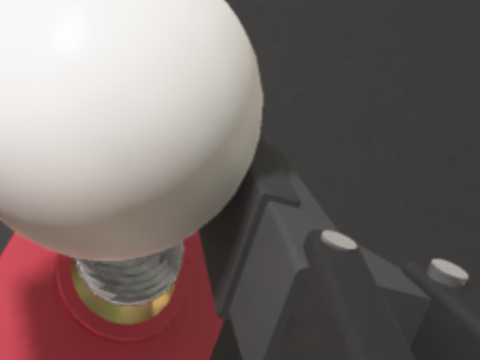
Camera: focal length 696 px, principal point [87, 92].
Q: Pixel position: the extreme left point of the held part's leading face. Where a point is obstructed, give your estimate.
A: [80, 261]
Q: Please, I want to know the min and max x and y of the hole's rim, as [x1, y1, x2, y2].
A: [71, 219, 175, 323]
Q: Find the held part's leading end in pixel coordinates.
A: [129, 257]
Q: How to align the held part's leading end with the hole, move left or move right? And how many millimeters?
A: right, 1 mm
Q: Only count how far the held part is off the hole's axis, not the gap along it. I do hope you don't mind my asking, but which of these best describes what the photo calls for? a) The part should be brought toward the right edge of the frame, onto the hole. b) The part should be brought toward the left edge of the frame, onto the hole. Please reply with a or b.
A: a
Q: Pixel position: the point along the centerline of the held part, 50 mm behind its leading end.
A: [109, 130]
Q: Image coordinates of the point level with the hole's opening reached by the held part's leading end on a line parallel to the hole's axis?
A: [120, 271]
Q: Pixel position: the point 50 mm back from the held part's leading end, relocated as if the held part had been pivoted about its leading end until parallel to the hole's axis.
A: [185, 169]
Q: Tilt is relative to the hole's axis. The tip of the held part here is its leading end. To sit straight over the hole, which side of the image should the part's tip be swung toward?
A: Left
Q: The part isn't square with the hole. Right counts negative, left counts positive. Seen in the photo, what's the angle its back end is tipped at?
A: 15°
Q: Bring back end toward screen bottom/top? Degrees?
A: Toward screen bottom, 9°
